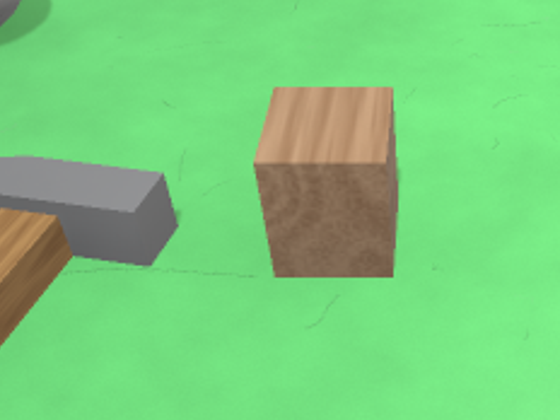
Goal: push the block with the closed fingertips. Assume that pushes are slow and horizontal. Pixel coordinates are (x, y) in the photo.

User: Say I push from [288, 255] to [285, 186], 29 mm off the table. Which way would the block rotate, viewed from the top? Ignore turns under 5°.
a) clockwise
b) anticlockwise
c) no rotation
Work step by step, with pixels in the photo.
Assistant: In the photo, it goes mostly up.
The center of mass is at [333, 182]. Projected to the push's height, it's at [331, 164].
The push's line passes left of the center of mass.
Pushing up, left of the center of mass, turns it clockwise.
Answer: a
